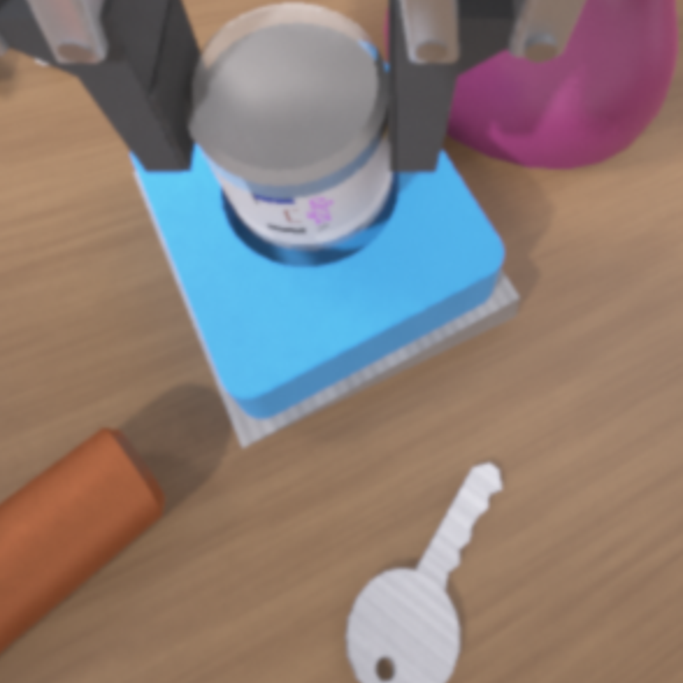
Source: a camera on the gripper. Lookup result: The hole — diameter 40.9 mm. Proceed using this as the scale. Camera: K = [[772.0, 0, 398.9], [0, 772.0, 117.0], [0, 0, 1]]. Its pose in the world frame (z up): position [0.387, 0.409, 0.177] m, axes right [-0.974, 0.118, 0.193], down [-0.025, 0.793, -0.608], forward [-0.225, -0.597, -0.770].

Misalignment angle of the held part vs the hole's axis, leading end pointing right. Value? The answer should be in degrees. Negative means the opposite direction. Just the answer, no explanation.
2
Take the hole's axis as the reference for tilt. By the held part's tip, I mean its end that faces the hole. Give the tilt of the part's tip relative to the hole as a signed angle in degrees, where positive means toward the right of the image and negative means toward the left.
+2°
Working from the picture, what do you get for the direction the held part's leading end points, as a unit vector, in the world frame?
[-0.22, -0.20, -0.96]
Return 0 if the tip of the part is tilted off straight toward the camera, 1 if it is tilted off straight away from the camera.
1
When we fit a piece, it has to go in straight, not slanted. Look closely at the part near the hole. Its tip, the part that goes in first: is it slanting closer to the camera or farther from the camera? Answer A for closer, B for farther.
B
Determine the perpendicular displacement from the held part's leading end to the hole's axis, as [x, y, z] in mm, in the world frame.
[0.4, 1.2, -0.2]
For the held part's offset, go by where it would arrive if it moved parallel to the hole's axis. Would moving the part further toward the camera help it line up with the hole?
Yes
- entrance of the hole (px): [310, 182]
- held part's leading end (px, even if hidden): [311, 173]
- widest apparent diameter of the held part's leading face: 144 px
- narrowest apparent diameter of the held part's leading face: 132 px
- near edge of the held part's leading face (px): [325, 241]
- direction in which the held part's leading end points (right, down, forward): [0.00, 0.43, 0.90]
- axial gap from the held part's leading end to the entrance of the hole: 2.1 mm
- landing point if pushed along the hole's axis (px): [312, 178]
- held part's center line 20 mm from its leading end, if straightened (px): [302, 127]
